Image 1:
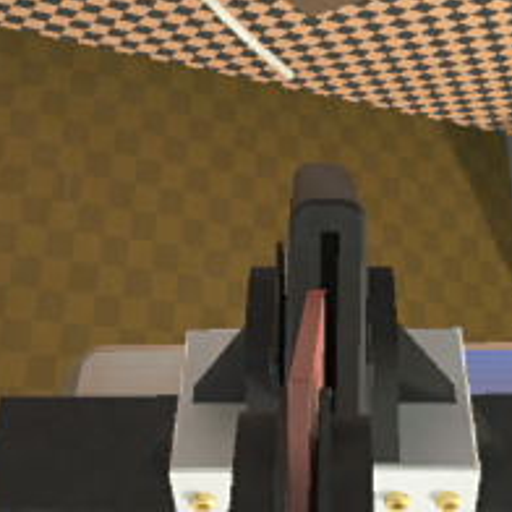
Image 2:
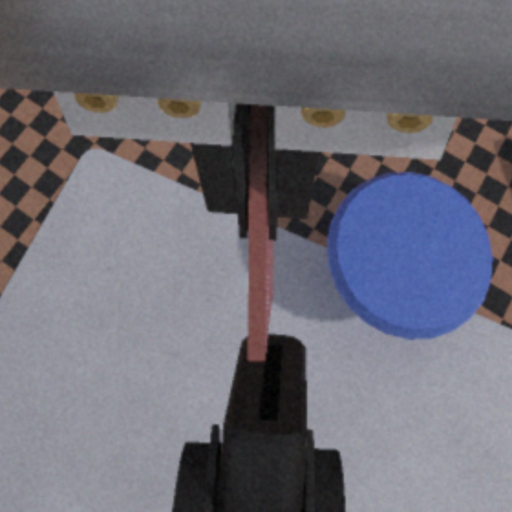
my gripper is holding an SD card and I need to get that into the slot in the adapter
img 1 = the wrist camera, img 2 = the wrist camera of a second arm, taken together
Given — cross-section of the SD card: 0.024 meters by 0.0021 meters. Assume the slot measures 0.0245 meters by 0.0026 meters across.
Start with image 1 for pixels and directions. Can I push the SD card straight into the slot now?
No. Tilt the SD card's tail end 4° right, pivoting on its leading end. Move the SD card 2 mm right and 5 mm towards the camera. Then slide it straight in.

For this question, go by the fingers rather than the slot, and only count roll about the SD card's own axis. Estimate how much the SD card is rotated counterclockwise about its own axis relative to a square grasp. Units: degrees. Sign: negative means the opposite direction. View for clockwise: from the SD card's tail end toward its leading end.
0
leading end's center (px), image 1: x=314, y=390
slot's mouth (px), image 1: x=328, y=325
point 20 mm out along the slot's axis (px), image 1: x=332, y=378
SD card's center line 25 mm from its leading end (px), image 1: x=301, y=483
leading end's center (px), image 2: x=261, y=324
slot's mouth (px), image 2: x=271, y=376
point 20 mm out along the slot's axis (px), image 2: x=281, y=242
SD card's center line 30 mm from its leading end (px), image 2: x=264, y=111
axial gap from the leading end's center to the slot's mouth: 10 mm
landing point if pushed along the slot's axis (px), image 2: x=257, y=391
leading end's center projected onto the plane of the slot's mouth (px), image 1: x=313, y=363
